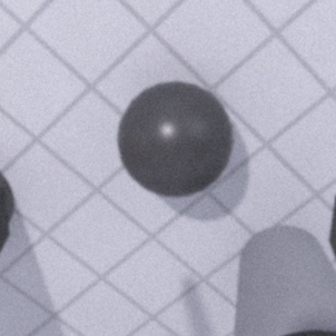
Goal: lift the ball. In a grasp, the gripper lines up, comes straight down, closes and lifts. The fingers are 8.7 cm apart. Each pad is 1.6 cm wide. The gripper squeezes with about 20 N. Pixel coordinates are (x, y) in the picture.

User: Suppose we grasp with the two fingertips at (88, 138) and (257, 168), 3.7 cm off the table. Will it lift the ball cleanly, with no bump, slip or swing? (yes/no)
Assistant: yes
